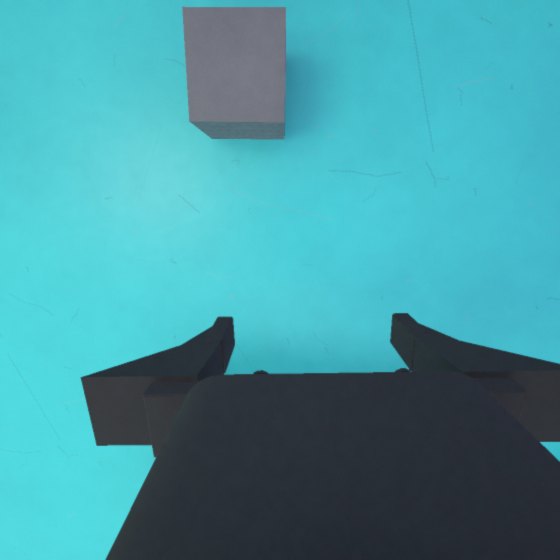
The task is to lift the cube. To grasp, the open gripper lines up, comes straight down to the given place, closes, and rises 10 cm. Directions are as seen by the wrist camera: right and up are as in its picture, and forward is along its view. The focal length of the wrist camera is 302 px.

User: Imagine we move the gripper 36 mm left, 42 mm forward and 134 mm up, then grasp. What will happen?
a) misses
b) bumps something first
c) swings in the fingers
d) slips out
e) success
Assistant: e

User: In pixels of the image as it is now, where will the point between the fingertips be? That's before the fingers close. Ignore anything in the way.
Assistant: (241, 82)
